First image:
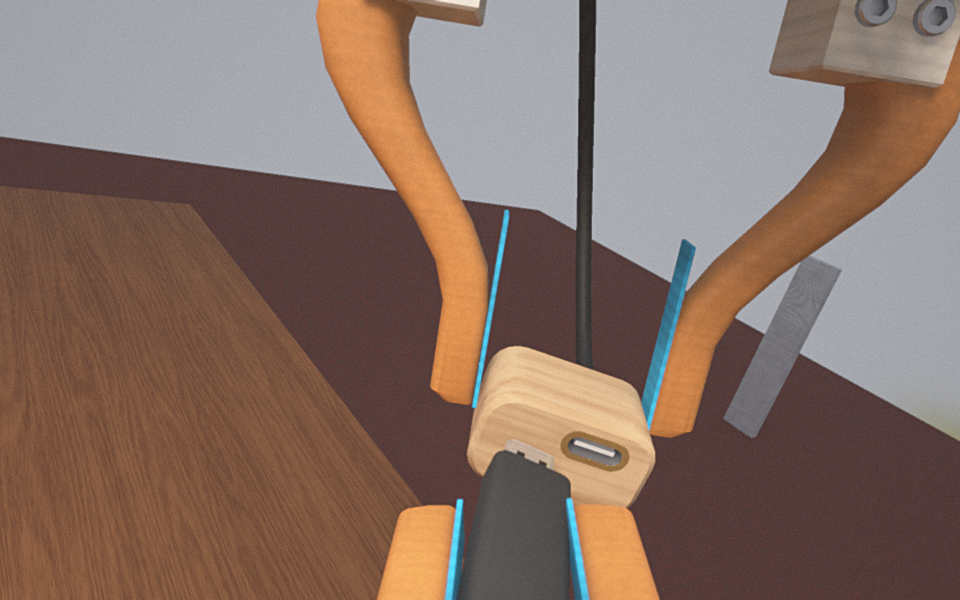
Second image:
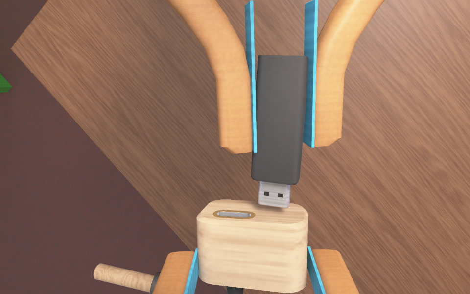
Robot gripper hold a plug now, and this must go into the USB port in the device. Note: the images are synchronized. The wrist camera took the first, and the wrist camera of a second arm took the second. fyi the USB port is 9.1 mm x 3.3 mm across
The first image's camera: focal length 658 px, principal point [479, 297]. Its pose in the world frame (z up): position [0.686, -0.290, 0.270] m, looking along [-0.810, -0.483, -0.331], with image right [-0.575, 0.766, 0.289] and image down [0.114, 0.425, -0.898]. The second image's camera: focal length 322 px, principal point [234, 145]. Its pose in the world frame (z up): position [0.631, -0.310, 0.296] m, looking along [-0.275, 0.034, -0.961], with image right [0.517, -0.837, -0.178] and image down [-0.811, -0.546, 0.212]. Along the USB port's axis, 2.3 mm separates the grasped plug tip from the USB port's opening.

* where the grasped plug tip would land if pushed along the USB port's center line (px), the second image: [273, 213]
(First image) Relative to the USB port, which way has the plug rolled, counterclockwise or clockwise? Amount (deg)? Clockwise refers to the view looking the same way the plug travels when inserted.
clockwise, 4°
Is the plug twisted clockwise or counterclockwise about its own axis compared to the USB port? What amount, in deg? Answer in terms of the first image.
clockwise, 4°
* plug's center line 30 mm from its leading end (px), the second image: [281, 89]
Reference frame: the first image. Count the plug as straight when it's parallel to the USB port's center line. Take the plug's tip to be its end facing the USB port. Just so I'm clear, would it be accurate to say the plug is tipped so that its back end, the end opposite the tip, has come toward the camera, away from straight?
Yes
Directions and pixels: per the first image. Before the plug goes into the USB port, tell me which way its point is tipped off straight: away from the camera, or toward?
Away
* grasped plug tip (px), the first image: [529, 452]
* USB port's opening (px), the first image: [594, 451]
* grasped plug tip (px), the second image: [273, 205]
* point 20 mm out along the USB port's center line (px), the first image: [607, 542]
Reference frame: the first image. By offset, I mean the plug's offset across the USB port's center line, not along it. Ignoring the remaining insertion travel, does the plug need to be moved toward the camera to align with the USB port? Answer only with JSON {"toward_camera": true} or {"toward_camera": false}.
{"toward_camera": false}
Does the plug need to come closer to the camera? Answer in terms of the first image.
No.
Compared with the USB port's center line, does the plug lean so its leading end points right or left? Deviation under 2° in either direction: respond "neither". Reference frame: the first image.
right
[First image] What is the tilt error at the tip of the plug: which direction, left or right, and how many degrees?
Right, 3°
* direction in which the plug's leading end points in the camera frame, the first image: [0.14, -0.36, 0.92]
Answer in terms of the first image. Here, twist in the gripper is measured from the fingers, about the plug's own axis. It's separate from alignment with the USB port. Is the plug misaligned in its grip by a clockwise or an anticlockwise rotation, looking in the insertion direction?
Clockwise
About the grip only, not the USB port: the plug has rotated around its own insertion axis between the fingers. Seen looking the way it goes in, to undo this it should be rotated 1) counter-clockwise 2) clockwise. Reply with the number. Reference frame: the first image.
1
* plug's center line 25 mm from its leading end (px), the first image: [515, 570]
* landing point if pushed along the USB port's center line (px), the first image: [530, 443]
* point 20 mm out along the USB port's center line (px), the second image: [232, 139]
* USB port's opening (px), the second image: [233, 214]
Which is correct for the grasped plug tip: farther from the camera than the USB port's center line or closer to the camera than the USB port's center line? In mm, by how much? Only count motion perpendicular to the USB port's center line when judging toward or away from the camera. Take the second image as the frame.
farther, 0.8 mm
